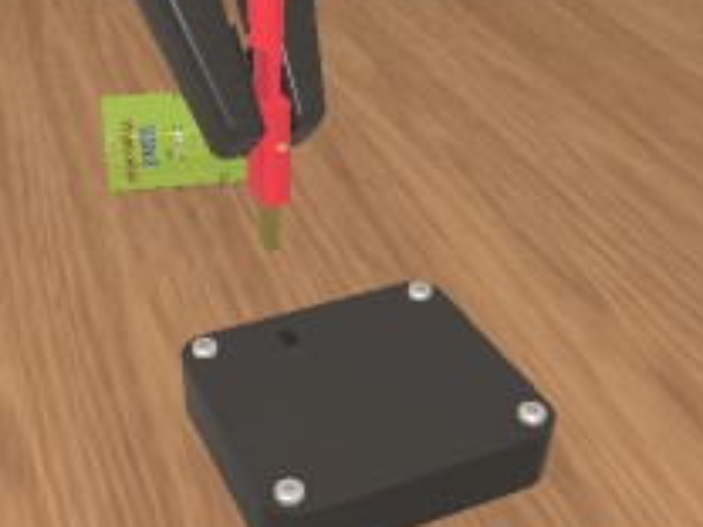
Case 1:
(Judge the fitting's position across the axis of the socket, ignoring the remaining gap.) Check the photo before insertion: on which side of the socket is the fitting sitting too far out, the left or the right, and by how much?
The left, 4.1 mm
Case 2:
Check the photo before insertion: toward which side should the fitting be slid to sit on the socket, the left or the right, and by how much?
The right, 4.1 mm
